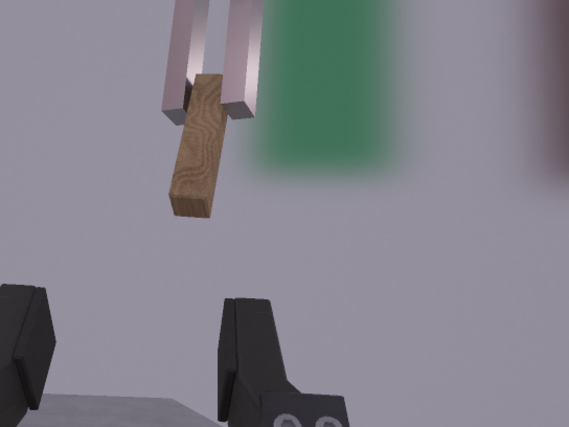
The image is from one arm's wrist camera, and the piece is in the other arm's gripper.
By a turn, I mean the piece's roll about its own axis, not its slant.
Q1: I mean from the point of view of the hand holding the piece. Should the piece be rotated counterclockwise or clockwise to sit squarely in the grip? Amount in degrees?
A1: clockwise, 14°
